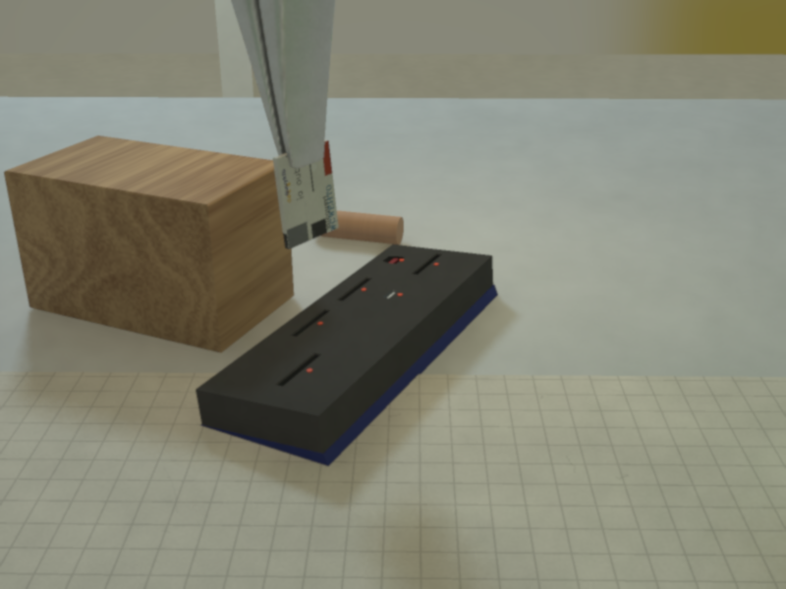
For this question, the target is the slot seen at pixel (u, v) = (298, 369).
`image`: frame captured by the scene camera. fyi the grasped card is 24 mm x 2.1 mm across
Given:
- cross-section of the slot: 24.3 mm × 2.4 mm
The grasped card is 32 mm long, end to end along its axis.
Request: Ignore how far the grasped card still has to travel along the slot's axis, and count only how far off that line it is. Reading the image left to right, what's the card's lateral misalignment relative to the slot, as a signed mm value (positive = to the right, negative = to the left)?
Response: +10 mm
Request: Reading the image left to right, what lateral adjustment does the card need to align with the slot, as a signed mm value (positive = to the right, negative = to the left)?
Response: -10 mm
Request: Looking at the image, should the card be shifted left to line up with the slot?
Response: Yes
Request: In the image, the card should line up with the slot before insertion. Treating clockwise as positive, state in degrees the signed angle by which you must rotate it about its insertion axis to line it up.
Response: -14°
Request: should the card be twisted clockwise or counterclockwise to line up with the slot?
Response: counterclockwise
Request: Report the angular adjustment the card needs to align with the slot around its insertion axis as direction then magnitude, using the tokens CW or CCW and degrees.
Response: CCW 14
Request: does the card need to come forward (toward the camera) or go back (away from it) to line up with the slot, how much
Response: forward, 13 mm
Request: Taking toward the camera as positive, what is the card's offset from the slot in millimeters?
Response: -13 mm
